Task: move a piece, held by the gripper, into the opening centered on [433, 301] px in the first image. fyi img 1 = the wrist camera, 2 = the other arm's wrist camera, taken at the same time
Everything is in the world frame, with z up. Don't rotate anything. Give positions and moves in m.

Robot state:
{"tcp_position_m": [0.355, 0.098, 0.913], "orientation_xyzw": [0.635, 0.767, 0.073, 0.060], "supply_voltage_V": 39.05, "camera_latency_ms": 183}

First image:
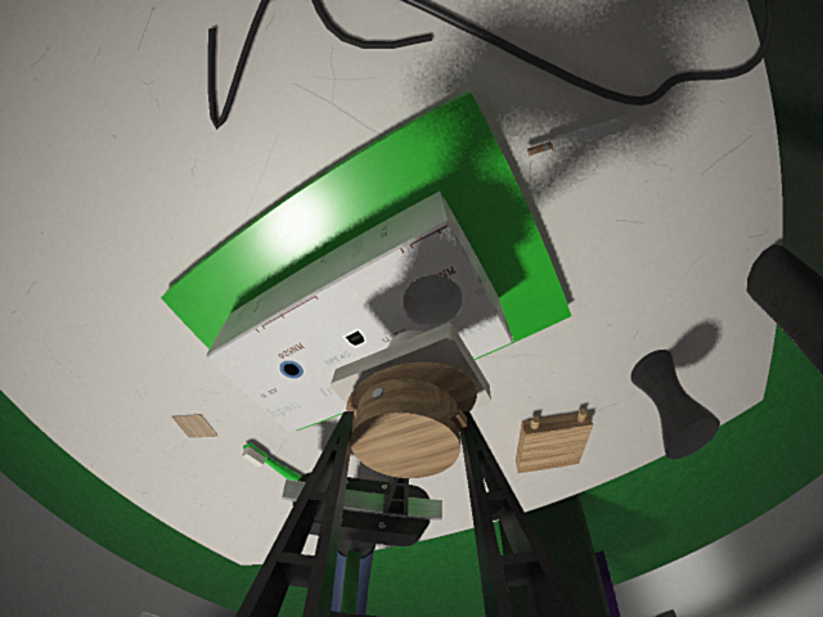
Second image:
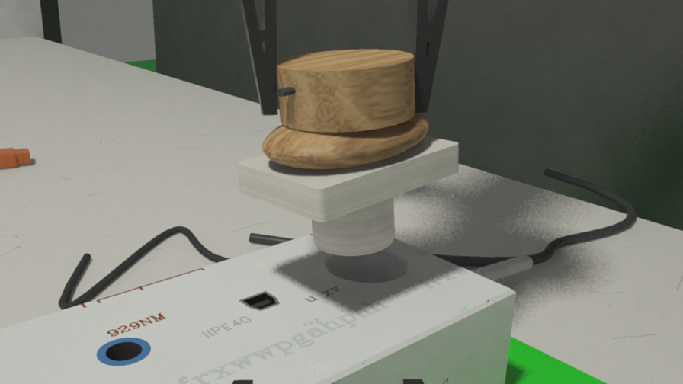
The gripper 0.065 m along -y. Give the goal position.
[0.355, 0.033, 0.913]

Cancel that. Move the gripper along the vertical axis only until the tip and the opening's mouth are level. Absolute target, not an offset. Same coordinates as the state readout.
[0.355, 0.098, 0.896]
